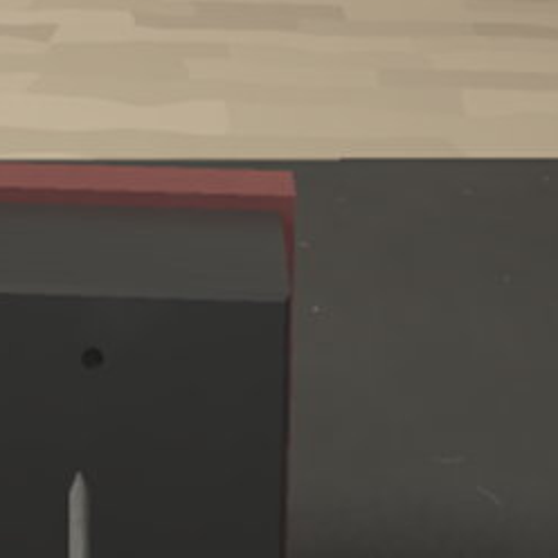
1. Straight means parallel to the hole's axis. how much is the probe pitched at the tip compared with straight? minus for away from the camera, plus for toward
-2°

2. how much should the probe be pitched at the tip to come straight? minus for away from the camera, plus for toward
+2°

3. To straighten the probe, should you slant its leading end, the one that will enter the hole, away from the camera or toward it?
toward

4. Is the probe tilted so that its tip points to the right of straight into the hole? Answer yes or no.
no

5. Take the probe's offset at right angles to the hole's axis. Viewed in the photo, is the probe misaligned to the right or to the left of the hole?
Right

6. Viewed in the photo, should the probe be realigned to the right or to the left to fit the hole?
Left

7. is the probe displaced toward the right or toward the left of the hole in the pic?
toward the right

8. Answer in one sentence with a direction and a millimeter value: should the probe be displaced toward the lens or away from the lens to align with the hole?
It should be displaced 5.5 mm toward the lens.
